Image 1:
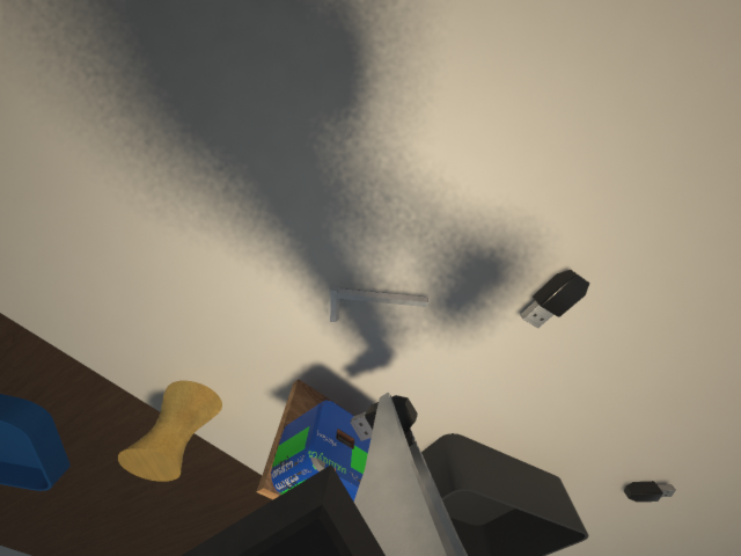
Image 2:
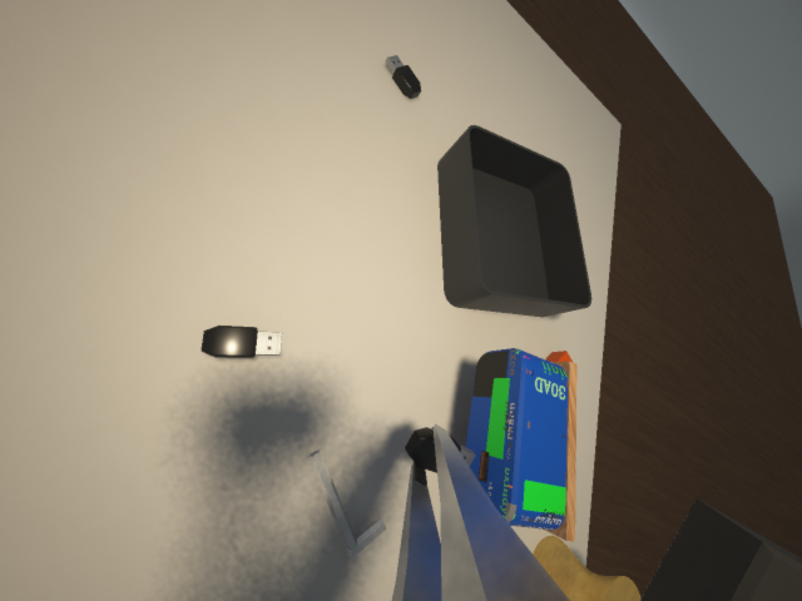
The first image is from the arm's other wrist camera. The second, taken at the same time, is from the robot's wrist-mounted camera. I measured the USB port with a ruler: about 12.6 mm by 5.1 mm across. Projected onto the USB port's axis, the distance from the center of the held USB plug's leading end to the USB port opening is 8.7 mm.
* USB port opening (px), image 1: (345,439)
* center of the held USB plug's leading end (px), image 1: (356,428)
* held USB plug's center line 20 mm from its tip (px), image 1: (386,418)
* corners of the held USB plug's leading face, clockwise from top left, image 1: (352,416), (364,435), (361,441), (349,422)
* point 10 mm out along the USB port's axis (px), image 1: (358,431)
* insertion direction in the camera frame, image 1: [-0.72, 0.59, 0.36]
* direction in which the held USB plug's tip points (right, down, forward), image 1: [-0.79, 0.48, 0.39]
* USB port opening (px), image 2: (484,466)
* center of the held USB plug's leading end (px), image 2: (467,462)
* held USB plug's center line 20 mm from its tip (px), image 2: (437,451)
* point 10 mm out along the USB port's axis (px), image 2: (468,463)
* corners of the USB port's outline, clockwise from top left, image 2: (482,451), (488,453), (486,481), (479,478)
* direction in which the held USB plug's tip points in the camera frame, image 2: [0.80, 0.46, 0.38]
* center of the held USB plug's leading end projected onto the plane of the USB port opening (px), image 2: (481,465)
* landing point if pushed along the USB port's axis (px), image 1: (345,435)
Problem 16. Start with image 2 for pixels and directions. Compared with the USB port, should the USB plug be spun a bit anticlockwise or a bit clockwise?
anticlockwise
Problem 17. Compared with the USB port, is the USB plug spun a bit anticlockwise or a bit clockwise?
clockwise
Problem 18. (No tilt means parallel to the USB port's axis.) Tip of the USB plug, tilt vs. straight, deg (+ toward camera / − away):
-5°
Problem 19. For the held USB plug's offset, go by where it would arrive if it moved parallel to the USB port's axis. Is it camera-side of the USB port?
No.
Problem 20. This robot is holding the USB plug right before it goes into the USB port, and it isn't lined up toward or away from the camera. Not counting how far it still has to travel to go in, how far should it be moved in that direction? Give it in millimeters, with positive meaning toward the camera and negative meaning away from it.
+2.1 mm
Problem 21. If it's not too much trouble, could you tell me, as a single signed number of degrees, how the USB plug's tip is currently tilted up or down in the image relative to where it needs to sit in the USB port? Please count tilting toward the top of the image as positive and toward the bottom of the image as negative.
-6°
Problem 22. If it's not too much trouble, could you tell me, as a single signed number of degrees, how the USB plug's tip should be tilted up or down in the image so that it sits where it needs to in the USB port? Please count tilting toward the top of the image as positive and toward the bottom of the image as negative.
+6°
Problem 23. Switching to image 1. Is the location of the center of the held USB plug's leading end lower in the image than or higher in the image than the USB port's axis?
higher
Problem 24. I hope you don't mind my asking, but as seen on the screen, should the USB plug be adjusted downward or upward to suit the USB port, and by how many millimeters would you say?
Downward, 1.6 mm
